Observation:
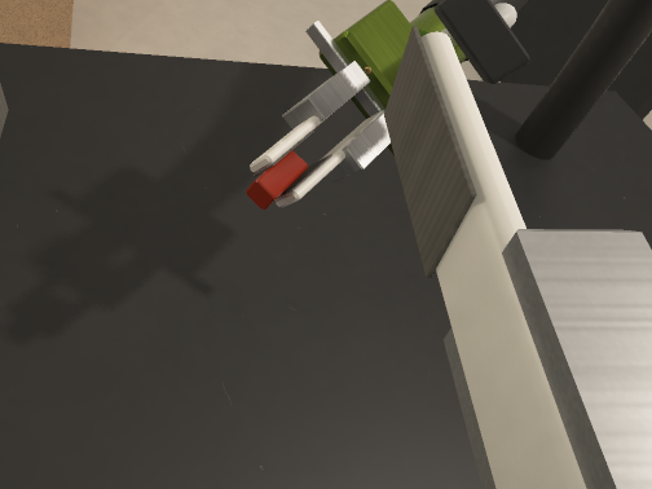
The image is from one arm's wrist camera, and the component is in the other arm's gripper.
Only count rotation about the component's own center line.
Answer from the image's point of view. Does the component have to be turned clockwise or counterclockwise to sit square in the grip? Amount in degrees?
12.4 deg clockwise

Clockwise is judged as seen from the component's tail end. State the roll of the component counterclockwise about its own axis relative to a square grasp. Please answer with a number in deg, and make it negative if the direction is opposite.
-12.4
